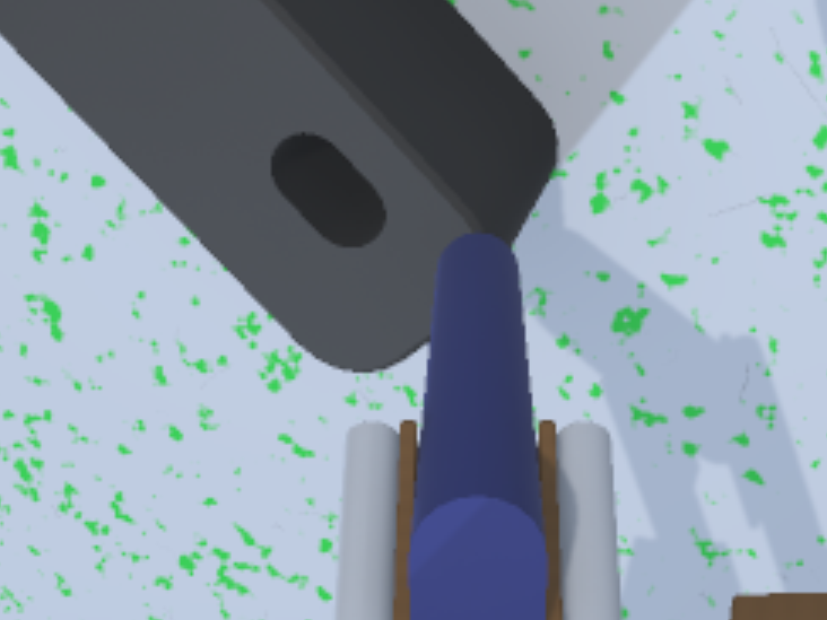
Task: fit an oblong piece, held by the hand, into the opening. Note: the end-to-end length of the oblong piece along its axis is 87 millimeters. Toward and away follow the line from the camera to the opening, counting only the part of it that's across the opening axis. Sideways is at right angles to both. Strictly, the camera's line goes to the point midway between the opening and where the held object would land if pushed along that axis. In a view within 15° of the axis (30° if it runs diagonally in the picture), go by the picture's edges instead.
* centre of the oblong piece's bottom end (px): (477, 298)
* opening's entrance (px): (327, 191)
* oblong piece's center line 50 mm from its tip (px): (477, 433)
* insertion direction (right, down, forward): [0.26, -0.59, 0.77]
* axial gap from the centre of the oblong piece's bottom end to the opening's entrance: 4 mm
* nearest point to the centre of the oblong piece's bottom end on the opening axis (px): (316, 204)
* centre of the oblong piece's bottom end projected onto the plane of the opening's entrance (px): (486, 283)
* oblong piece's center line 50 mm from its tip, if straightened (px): (355, 517)
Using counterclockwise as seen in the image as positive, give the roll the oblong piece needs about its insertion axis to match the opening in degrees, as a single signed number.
41.6
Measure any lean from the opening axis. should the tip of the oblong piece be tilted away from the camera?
no
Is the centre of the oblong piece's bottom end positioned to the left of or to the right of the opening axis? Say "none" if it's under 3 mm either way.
right
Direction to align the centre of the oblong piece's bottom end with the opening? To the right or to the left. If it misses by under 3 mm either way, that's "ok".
left
